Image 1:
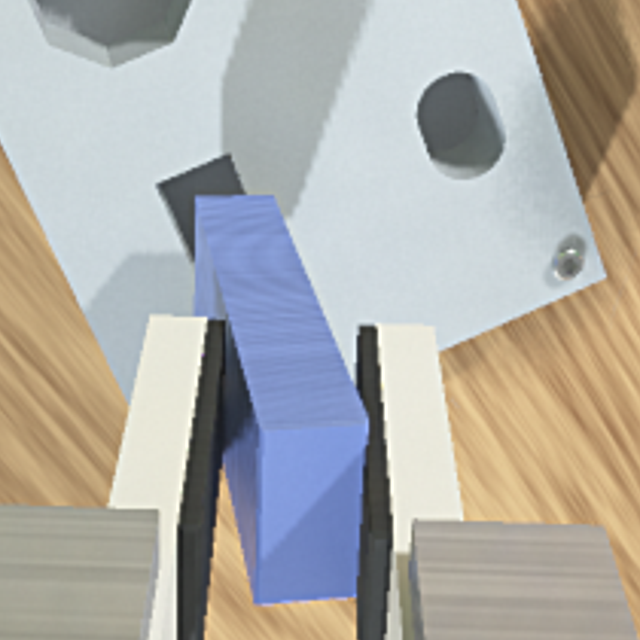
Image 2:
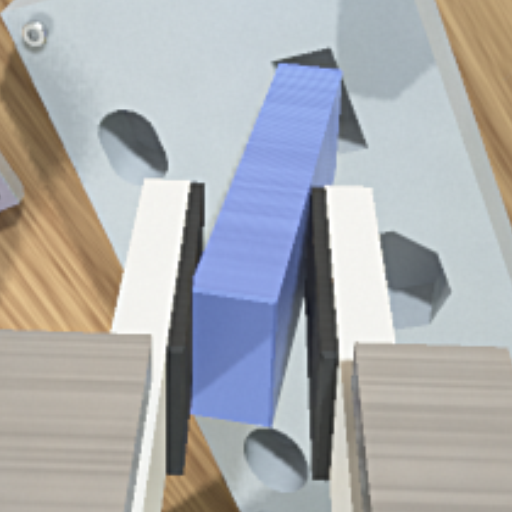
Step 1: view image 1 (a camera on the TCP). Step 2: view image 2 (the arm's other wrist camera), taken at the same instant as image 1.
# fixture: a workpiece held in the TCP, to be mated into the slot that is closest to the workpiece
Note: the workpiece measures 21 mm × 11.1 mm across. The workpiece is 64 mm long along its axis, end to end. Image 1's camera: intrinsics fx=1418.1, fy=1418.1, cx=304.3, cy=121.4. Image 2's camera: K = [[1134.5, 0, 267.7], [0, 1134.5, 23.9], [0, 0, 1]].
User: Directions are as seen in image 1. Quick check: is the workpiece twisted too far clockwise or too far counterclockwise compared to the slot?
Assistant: clockwise
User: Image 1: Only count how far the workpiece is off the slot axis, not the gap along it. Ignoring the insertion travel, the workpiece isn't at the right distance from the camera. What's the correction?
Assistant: Bring it closer to the camera.
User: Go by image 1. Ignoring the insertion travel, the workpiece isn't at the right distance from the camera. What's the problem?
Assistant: It's too far from the camera.
